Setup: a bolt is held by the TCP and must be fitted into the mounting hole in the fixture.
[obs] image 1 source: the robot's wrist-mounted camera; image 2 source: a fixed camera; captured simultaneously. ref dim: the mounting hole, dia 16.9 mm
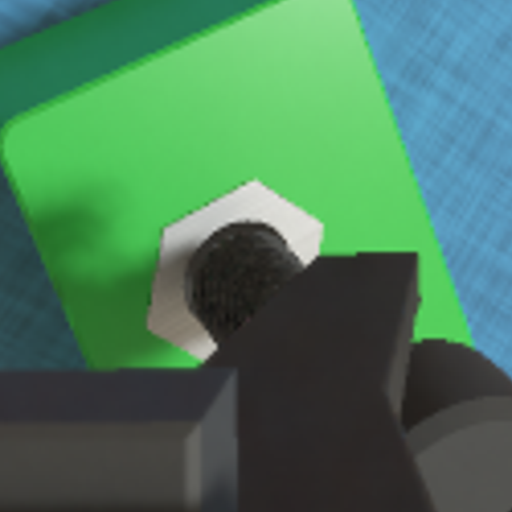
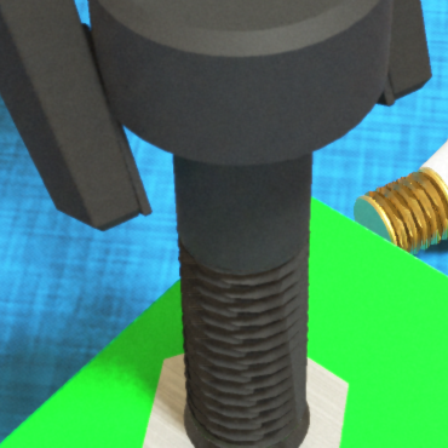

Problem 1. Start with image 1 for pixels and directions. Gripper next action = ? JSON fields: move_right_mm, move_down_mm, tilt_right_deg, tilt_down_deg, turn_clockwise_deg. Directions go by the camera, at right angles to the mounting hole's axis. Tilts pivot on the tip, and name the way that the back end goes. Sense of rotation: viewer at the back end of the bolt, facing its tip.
{"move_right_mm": 0.1, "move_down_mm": 0.0, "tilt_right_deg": 0, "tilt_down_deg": 0, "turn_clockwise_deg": 0}
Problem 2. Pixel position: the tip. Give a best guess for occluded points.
(242, 280)
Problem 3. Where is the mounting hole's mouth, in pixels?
(238, 274)
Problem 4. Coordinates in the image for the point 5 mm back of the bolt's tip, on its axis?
(251, 292)
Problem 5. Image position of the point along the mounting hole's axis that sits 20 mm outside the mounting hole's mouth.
(277, 323)
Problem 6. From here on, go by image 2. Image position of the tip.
(246, 404)
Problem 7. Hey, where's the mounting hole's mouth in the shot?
(246, 415)
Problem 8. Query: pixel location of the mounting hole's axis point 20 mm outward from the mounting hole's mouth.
(245, 323)
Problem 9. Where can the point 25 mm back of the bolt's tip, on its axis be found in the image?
(244, 285)
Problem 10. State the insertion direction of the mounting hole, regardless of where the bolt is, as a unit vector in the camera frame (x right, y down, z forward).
[0.02, 0.69, 0.72]
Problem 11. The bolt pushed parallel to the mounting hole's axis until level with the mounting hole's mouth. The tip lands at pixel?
(246, 415)
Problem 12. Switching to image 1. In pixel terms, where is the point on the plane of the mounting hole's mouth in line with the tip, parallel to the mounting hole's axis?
(238, 274)
